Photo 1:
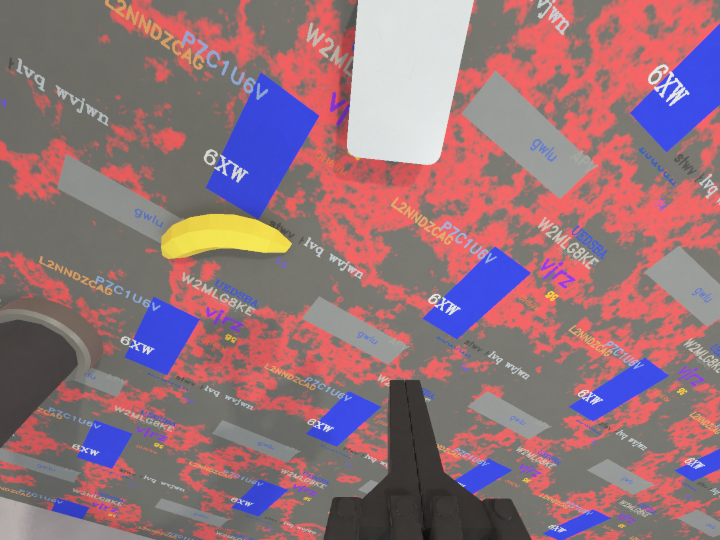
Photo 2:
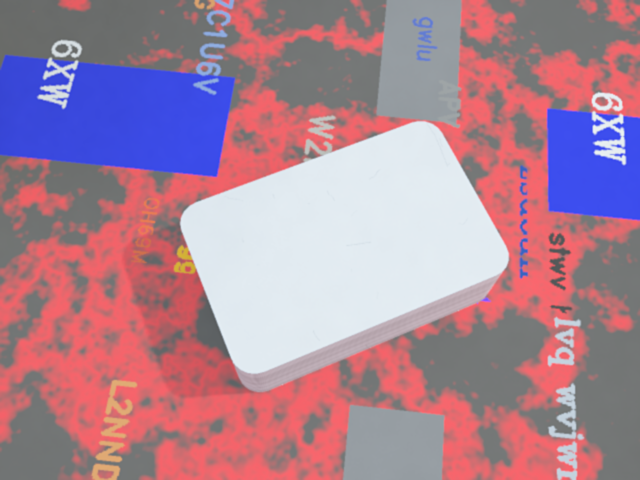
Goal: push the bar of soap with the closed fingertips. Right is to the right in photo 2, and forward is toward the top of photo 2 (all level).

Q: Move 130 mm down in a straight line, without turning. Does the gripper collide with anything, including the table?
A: No.
